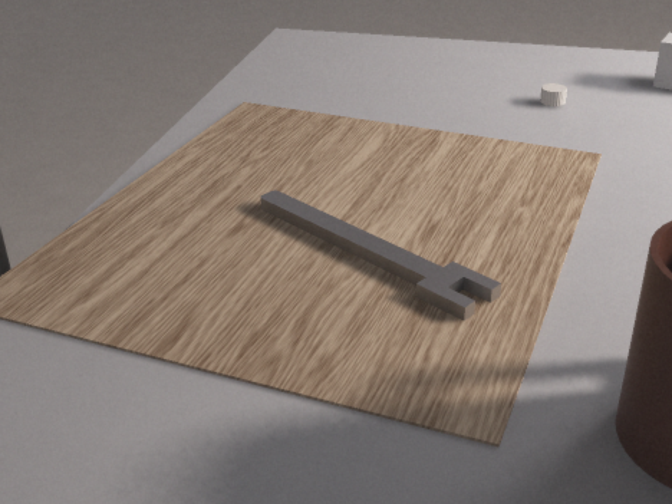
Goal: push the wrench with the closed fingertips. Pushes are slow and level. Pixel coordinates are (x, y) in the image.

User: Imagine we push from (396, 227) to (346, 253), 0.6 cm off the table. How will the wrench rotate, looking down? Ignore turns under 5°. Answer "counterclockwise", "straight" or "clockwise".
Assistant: counterclockwise
